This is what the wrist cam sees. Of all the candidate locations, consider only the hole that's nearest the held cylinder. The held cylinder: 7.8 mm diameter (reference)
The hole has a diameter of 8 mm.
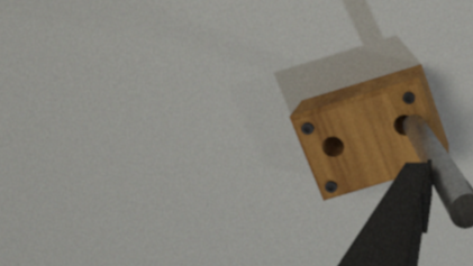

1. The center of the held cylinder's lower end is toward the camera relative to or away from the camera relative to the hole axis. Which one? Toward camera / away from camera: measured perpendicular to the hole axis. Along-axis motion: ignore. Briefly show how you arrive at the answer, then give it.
Tip at [414, 125], hole at [404, 125]
Gap along the axis ≈ 1.2 mm
Pushed straight in, it lands at [414, 123]
Its miss has a component of 2.9 px toward the camera
Scale that way ≈ 2.62 px/mm
Offset = 2.9 / 2.62 = 1.1 mm
Answer: toward
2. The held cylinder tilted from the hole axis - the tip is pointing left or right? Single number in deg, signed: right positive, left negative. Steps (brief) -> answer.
Tip at [414, 125]
50 mm back along its center line: [442, 171]
If it were straight, that would be at [402, 201]
The difference has a component of 34.8 px right
At about 3.79 px/mm, that's 34.8 / 3.79 = 9.2 mm
Its rear end leans asin(9.2 / 50) = 11° that way, so its tip points left
Answer: -11
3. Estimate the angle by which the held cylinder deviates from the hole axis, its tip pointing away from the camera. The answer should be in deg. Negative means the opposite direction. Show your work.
Tip at [414, 125]
50 mm back along its center line: [442, 171]
If it were straight, that would be at [402, 201]
The difference has a component of 31.9 px toward the camera
At about 3.46 px/mm, that's 31.9 / 3.46 = 9.2 mm
Its rear end leans asin(9.2 / 50) = 11° that way, so its tip points away from the camera
Answer: 11
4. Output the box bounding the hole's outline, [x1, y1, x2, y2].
[393, 114, 415, 135]
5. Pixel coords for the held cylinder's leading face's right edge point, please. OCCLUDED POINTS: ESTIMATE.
[424, 126]
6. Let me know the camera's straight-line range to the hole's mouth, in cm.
19.5 cm
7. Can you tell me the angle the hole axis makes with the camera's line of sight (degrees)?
24°
